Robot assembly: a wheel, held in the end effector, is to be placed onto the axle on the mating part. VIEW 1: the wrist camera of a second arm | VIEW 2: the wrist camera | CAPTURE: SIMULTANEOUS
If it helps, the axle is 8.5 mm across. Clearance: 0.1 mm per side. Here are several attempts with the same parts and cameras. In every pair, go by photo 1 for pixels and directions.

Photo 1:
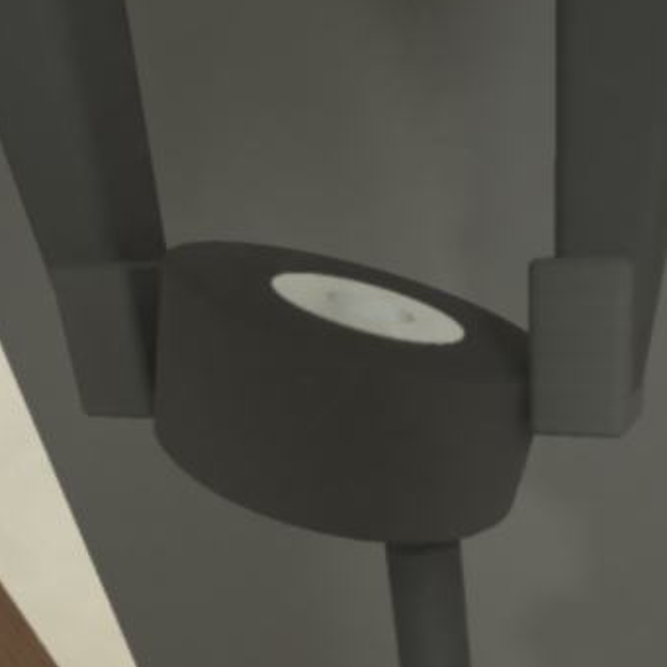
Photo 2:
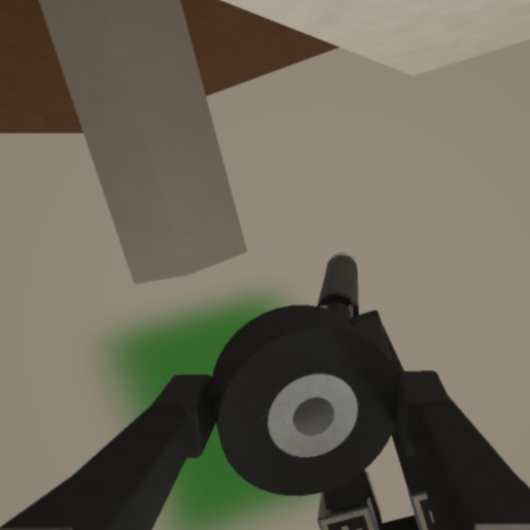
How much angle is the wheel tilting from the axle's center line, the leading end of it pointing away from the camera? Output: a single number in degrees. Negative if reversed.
11
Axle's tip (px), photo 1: (422, 538)

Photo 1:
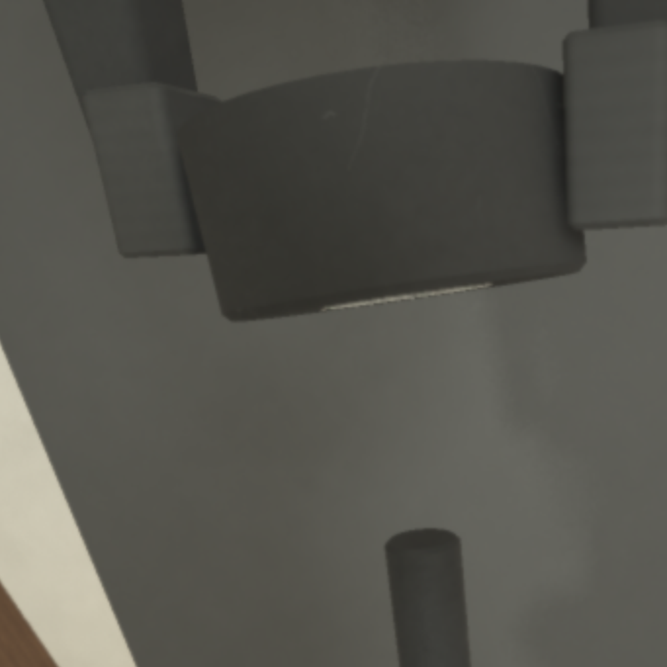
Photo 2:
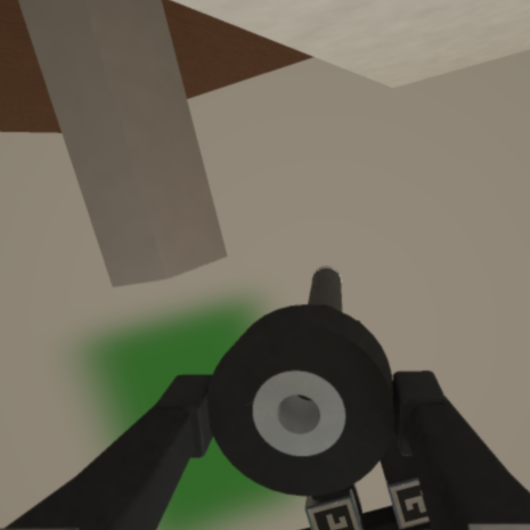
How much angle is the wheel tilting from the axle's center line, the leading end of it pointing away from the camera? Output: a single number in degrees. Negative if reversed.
-4
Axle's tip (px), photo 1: (422, 538)

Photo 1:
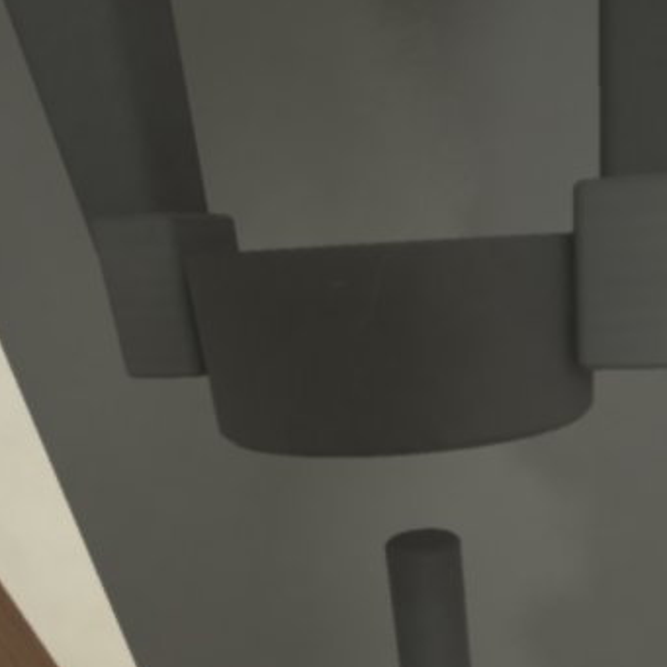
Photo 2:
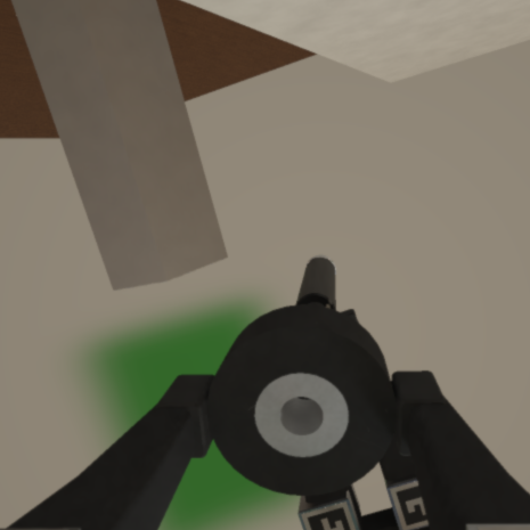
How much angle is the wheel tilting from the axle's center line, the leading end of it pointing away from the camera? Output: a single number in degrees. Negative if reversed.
0
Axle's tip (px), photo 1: (422, 538)

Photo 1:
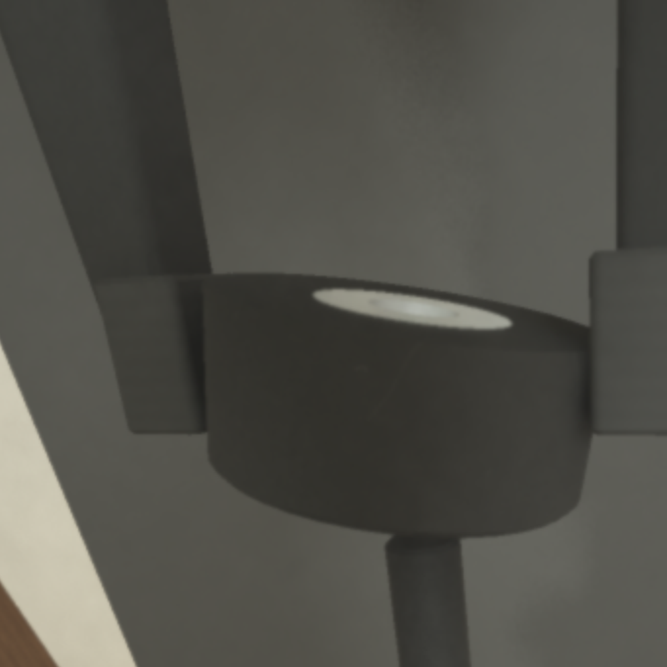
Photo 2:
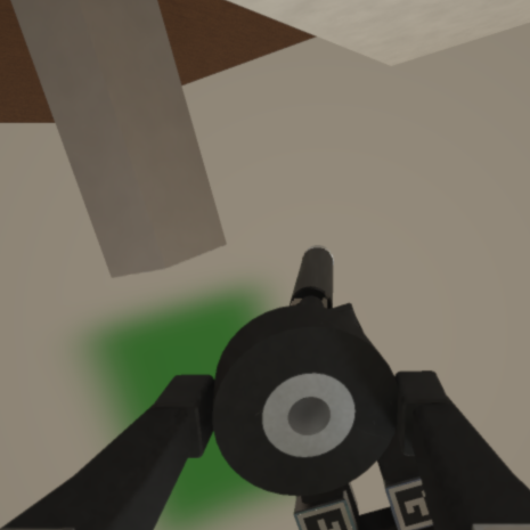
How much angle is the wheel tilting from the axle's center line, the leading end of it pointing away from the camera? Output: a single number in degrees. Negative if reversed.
4
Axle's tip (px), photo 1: (422, 538)

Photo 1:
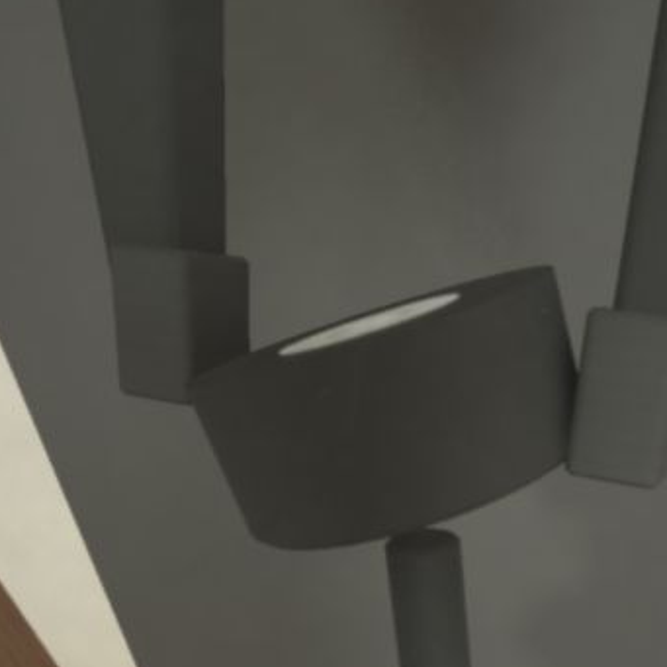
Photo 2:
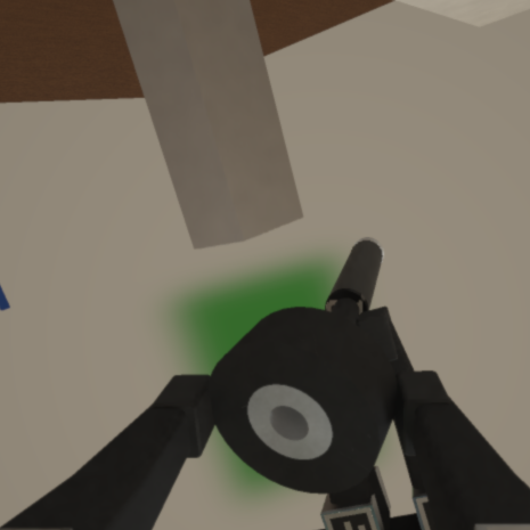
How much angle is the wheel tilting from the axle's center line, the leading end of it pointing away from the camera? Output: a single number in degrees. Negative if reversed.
1
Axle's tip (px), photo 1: (422, 538)
